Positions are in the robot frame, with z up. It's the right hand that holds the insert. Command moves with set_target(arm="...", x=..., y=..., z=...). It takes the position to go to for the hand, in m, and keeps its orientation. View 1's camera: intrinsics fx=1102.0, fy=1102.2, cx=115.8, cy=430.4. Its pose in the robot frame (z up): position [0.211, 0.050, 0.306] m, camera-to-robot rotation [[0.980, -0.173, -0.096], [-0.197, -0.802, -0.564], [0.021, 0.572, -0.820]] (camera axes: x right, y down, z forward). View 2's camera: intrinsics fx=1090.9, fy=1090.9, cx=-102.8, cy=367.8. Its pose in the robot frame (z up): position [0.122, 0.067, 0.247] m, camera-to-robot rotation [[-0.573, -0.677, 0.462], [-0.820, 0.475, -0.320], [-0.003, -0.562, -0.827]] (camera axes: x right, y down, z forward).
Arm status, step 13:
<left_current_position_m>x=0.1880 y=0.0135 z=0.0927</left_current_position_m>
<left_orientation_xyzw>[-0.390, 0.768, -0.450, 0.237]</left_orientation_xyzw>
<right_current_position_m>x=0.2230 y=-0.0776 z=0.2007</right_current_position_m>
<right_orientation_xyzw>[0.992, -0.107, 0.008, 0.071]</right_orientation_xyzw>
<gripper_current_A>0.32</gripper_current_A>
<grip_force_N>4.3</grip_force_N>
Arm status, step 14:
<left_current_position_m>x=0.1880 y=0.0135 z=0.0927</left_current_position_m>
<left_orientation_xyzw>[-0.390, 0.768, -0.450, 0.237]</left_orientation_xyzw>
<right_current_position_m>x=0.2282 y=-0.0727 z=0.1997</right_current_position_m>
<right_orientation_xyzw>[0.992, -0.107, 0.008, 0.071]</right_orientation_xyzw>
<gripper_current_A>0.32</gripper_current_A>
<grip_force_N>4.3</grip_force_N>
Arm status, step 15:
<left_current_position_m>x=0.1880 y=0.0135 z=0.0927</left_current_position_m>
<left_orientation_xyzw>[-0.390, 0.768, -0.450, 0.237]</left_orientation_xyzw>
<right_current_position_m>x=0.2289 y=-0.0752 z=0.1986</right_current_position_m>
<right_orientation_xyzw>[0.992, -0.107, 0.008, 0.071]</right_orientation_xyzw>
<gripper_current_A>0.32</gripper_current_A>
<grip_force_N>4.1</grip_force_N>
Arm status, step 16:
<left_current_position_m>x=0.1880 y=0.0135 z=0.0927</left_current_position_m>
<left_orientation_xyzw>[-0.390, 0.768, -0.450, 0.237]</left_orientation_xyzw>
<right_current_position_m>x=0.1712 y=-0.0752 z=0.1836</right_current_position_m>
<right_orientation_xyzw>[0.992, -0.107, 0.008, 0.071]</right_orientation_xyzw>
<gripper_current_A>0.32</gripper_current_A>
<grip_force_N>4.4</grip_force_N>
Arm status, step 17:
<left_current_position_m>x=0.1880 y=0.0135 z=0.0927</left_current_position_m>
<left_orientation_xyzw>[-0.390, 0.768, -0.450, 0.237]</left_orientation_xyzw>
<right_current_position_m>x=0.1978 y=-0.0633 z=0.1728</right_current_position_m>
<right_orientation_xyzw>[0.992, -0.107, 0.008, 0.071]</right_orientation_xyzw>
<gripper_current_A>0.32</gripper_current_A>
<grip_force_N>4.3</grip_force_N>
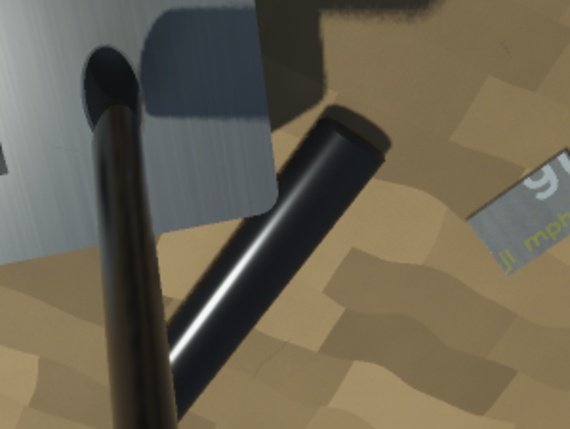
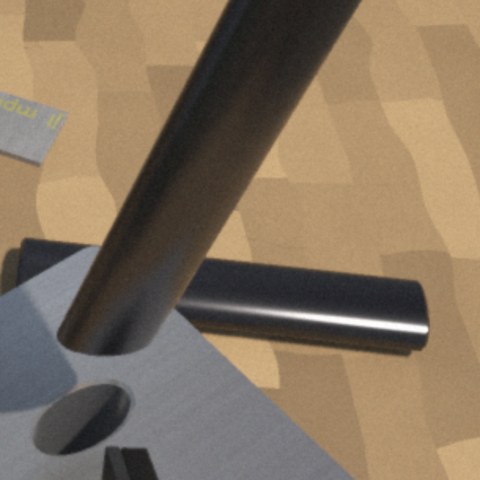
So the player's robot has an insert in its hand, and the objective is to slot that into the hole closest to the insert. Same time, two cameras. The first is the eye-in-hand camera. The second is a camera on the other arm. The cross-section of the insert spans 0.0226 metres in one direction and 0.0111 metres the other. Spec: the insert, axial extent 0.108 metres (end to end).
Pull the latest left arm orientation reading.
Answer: [-0.390, 0.768, -0.450, 0.237]
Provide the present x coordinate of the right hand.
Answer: 0.1978
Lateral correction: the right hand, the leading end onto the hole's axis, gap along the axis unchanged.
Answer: set_target(arm="right", x=0.1977, y=-0.0626, z=0.1728)
